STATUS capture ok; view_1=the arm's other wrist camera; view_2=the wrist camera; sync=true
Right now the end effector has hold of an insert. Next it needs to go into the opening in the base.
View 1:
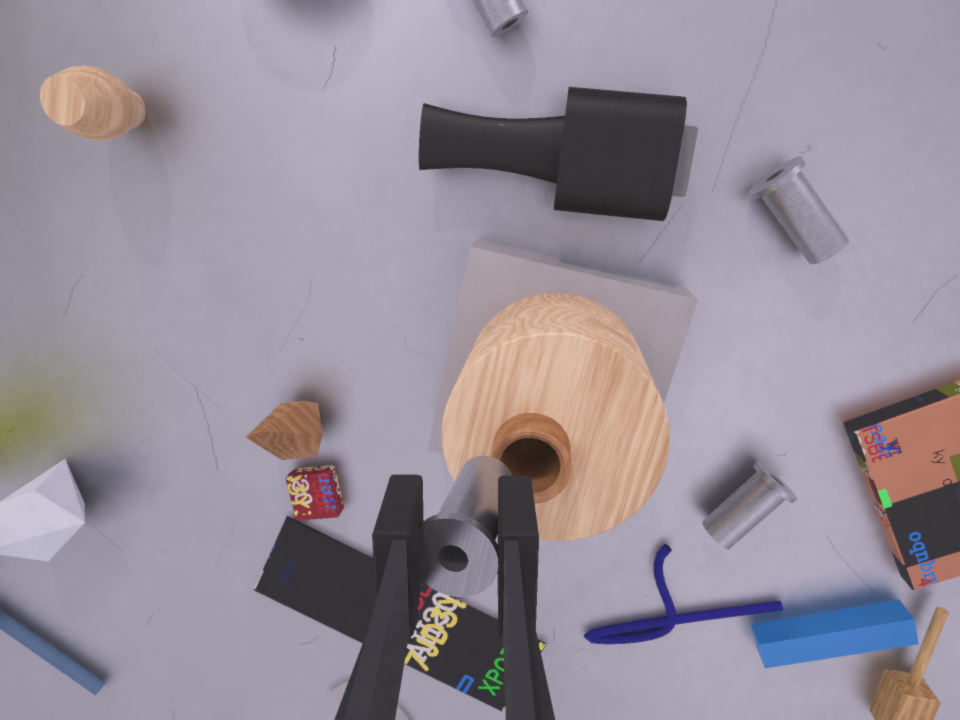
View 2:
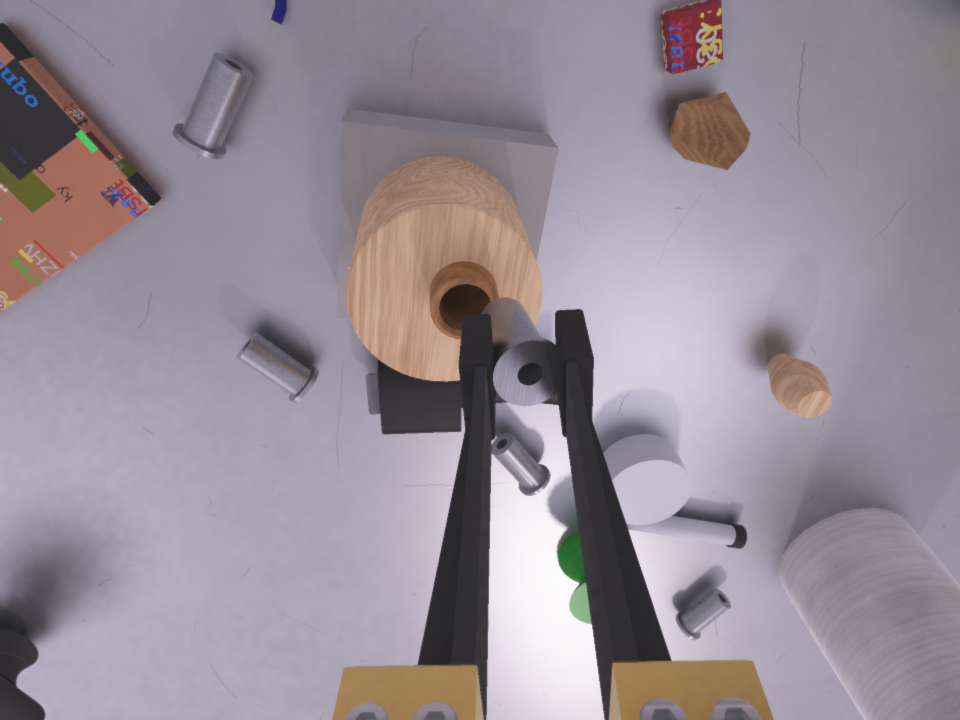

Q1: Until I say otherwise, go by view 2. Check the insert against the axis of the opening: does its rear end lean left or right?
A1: Right

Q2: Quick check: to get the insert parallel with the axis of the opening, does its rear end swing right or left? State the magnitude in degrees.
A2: Left, 6°

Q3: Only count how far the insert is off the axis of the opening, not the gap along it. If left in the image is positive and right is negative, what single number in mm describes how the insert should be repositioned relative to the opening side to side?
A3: +10.1 mm

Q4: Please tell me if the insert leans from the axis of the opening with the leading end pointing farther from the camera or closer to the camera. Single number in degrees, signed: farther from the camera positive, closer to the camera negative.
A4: 2

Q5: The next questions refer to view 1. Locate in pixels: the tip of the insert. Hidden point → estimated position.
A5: (486, 480)

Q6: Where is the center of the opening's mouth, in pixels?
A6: (529, 468)

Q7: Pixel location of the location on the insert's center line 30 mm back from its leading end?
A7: (454, 555)

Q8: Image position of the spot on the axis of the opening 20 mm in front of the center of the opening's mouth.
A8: (525, 508)

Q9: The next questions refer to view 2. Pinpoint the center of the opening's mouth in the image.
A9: (465, 309)

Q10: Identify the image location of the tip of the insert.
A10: (503, 319)

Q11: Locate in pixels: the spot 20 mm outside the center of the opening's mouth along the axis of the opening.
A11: (469, 344)

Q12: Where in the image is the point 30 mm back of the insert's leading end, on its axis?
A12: (529, 372)

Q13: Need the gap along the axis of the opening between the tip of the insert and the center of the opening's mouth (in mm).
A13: 8.1 mm

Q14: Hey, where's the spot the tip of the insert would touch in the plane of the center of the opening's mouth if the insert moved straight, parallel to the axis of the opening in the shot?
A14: (500, 306)

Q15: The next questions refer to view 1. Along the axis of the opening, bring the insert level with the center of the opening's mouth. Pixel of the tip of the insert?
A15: (489, 465)

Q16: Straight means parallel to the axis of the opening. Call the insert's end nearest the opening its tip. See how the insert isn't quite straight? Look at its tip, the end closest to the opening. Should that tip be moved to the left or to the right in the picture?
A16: Left

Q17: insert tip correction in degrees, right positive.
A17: -6
